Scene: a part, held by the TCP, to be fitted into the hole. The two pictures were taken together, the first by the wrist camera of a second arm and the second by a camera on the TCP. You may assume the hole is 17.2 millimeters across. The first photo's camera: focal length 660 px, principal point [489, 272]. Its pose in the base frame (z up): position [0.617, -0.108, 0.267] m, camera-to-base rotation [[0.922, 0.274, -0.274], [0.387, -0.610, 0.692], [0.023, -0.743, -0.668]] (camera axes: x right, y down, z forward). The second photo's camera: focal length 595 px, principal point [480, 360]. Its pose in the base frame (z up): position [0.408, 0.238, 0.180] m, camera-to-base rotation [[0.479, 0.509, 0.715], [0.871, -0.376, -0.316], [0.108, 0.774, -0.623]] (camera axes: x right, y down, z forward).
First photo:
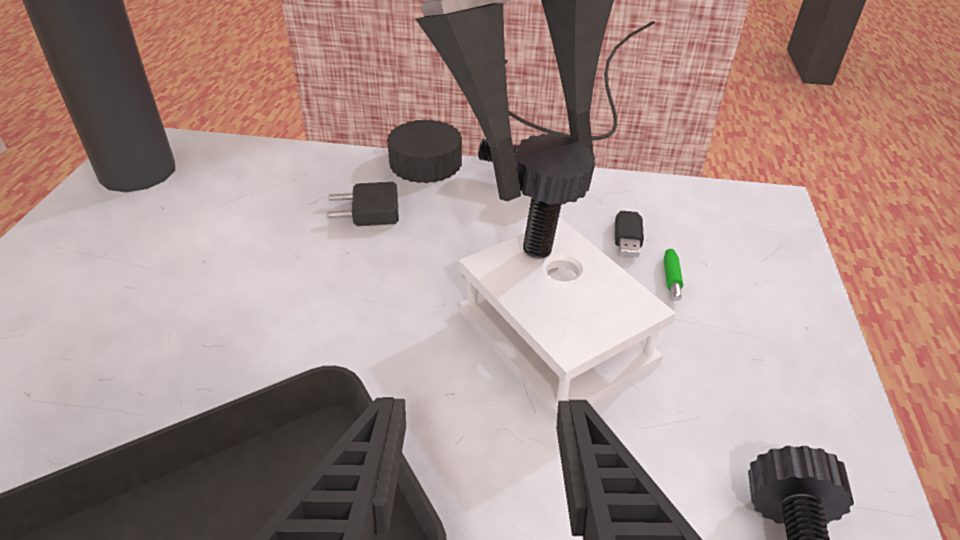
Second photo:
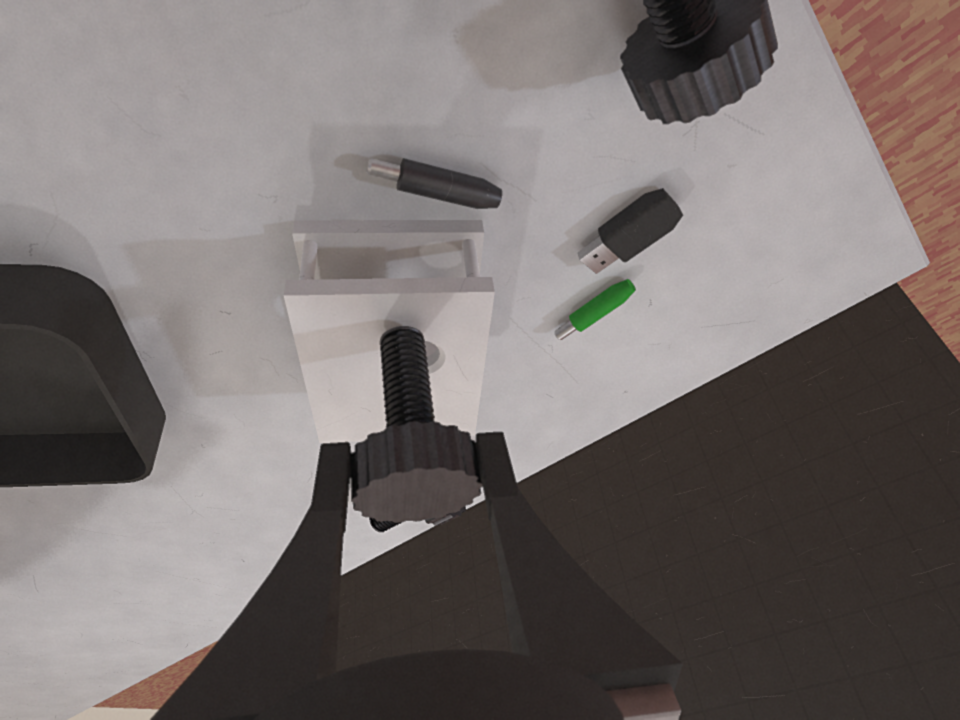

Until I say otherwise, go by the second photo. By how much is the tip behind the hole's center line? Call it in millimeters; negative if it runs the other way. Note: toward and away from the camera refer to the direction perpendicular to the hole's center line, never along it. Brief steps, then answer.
The second photo: tip at [401, 339], hole at [417, 358]
The first photo: tip at [537, 249], hole at [562, 267]
Let g be the gap along the axis, d the offset away from the second photo's camera, and s the offset to the right in the second photo
s ≈ -5.1 mm
In the second photo it looks -7.2 mm out along the axis: 0.77 g + 0.63 d + 0.01 s = -7.2
In the first photo it looks 7.8 mm out along the axis: 0.75 g - 0.47 d + 0.46 s = 7.8
Solving: g = 3.6 mm, d = -15.8 mm
Answer: -15.8

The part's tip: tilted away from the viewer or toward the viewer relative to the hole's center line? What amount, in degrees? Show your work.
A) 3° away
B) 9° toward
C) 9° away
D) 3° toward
If it were straight, the part would be seen about 49° from end-on
It's seen about 52° from end-on
Its back end leans 52 - 49 = 3° away from the viewer, so its tip points toward the viewer
Answer: D

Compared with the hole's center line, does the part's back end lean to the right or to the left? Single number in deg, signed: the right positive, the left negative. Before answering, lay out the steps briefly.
Tip at [401, 339]
50 mm back along its center line: [415, 469]
If it were straight, that would be at [406, 465]
The difference has a component of 8.6 px to the right
At about 3.37 px/mm, that's 8.6 / 3.37 = 2.6 mm
Its back end leans asin(2.6 / 50) = 3° that way, so its tip points to the left
Answer: 3

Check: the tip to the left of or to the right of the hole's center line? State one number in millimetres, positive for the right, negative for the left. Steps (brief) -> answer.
Tip at [401, 339], hole at [417, 358]
Gap along the axis ≈ 3.6 mm
Pushed straight in, it lands at [401, 331]
Its miss has a component of 14.2 px to the left
Scale that way ≈ 2.77 px/mm
Offset = 14.2 / 2.77 = 5.1 mm
Answer: -5.1
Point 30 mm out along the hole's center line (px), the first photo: [568, 222]
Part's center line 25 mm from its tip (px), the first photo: [544, 212]
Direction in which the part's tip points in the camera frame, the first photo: [-0.10, 0.73, 0.68]
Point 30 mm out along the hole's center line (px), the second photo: [420, 426]
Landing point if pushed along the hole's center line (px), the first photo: [536, 254]

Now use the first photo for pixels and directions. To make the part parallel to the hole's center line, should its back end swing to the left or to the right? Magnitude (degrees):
Left, 4°

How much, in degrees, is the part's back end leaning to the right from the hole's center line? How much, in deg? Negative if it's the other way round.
4
